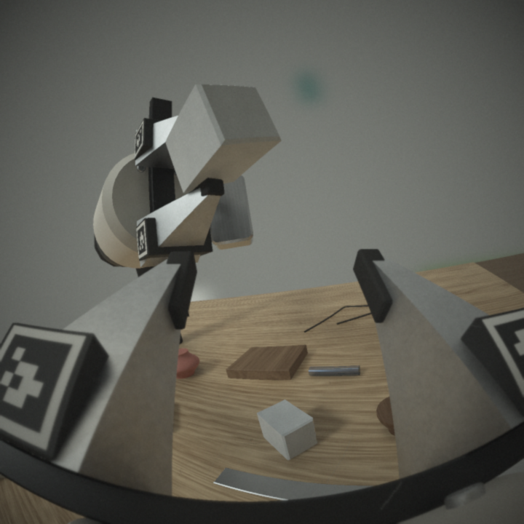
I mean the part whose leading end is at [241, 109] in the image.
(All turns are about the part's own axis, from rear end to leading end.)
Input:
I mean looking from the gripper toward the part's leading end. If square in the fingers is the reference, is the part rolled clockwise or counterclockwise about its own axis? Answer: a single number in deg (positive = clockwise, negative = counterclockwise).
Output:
14.8

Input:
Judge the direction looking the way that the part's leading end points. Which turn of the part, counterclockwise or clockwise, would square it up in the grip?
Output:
counterclockwise

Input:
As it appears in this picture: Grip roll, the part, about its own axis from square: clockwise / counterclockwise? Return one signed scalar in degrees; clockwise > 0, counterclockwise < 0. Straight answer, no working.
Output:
-14.8

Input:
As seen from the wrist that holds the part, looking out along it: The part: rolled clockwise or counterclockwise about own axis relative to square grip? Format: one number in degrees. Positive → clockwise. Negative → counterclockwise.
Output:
14.8
